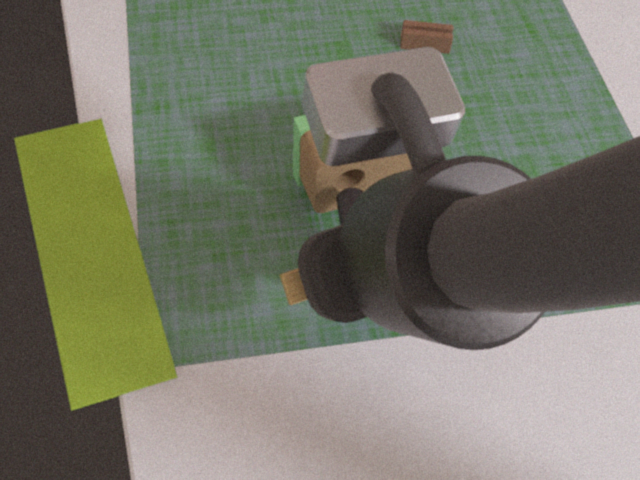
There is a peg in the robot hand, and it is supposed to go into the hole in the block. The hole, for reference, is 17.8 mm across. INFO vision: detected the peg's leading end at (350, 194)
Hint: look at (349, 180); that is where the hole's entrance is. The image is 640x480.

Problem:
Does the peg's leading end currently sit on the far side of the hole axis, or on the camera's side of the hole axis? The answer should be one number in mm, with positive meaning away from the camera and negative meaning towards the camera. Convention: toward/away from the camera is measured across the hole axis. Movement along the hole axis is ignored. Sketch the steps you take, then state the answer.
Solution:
Tip at (350, 194), hole at (349, 180)
Gap along the axis ≈ 9.8 mm
Pushed straight in, it lands at (344, 181)
Its miss has a component of 1.2 px towards the camera
Scale that way ≈ 0.97 px/mm
Offset = 1.2 / 0.97 = 1.2 mm
Answer: -1.2
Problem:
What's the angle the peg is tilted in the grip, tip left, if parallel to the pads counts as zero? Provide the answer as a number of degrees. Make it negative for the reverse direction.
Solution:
-17
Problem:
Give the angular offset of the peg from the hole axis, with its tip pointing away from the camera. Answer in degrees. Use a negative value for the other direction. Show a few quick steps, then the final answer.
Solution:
If it were straight, the peg would be seen about 56° from end-on
It's seen about 53° from end-on
Its tail end leans 56 - 53 = 3° towards the camera, so its tip points away from the camera
Answer: 3
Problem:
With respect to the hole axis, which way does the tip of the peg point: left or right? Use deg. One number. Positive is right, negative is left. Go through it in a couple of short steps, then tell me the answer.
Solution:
Tip at (350, 194)
10 mm back along its center line: (352, 208)
If it were straight, that would be at (356, 207)
The difference has a component of 3.9 px left
At about 1.74 px/mm, that's 3.9 / 1.74 = 2.2 mm
Its tail end leans asin(2.2 / 10) = 13° that way, so its tip points right
Answer: 13
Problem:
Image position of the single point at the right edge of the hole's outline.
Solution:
(363, 174)
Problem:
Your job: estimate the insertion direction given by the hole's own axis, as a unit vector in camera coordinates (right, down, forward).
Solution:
[-0.33, -0.78, 0.53]
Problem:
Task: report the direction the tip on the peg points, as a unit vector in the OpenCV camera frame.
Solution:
[-0.11, -0.82, 0.56]
